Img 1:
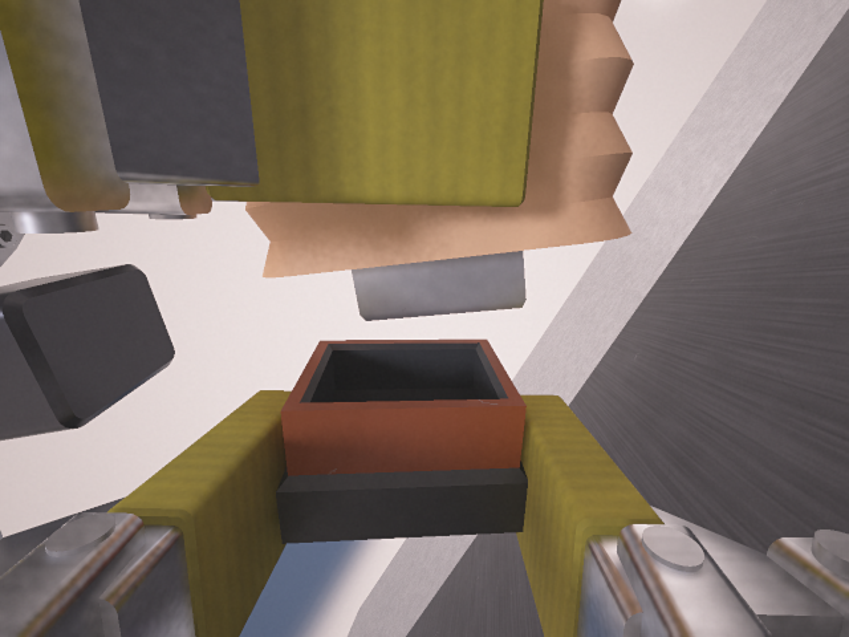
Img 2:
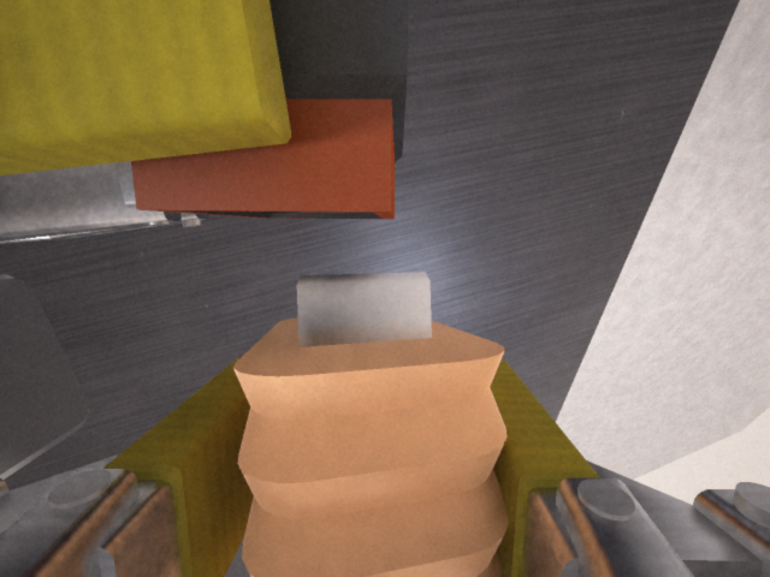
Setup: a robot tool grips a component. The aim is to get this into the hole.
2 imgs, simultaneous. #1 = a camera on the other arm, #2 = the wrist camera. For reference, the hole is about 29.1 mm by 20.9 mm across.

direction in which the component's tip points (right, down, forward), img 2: [-0.03, -1.00, -0.02]
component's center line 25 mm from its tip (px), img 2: [361, 410]

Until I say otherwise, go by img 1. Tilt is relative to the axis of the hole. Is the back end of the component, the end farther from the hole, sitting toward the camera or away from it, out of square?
Away from it
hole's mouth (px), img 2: [306, 216]
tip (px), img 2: [356, 275]
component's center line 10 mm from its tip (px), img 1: [440, 247]

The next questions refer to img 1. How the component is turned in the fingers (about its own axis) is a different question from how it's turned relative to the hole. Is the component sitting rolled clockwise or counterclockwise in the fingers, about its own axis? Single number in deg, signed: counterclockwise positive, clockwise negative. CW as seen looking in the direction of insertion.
-13
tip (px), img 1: [447, 300]
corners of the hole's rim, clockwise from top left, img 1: [332, 345], [475, 344], [500, 395], [308, 399]
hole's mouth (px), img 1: [405, 367]

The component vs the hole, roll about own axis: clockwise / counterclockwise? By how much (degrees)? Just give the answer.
13° clockwise
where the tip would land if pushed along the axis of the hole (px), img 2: [355, 217]
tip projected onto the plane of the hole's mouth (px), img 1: [445, 352]

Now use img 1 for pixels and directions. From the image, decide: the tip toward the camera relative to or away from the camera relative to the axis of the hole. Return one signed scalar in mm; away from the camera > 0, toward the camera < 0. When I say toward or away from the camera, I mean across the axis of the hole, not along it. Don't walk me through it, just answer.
+7
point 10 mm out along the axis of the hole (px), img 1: [405, 313]

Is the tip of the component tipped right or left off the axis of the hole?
right

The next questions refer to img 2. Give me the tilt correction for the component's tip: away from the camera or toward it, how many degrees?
Toward the camera, 9°

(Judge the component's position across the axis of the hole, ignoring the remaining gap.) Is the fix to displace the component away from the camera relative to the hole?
No

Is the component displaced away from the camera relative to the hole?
Yes

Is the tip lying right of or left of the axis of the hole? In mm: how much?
8 mm right

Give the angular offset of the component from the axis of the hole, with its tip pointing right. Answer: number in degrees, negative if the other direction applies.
-1
